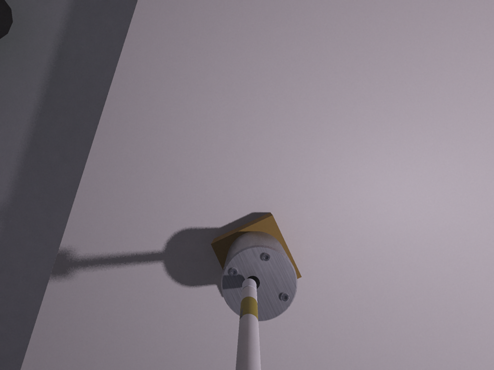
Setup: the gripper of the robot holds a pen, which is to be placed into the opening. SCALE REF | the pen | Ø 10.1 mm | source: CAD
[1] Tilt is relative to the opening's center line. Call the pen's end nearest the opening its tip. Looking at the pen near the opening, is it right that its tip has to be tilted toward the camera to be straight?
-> No
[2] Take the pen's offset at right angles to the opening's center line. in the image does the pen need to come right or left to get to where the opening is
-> right
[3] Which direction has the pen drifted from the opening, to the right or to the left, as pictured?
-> It has drifted to the left.
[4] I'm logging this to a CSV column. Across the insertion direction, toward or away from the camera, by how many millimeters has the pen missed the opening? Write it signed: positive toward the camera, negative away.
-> 2.1
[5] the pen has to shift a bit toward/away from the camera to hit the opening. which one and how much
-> away, 2.1 mm
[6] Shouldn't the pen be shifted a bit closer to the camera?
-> No
